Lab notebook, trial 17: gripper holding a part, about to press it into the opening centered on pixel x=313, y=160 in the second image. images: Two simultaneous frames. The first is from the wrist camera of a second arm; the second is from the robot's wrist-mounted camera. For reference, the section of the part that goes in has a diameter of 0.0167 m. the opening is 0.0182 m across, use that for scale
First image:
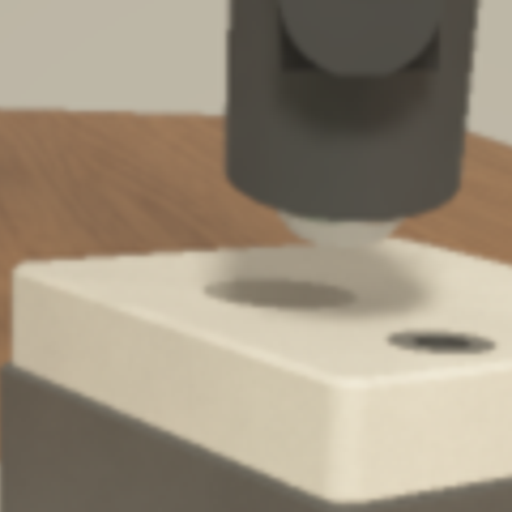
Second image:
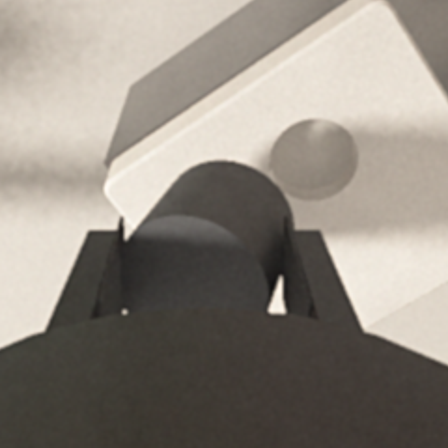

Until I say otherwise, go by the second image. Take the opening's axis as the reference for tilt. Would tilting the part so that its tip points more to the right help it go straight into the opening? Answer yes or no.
no
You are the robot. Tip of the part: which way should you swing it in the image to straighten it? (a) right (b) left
b
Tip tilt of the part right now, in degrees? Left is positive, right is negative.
-15.7°
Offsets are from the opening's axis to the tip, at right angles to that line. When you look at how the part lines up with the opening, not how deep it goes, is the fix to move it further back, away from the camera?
No
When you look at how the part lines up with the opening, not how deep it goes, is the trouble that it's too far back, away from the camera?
Yes
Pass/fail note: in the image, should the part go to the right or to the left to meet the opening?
To the right
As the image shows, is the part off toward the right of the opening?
No
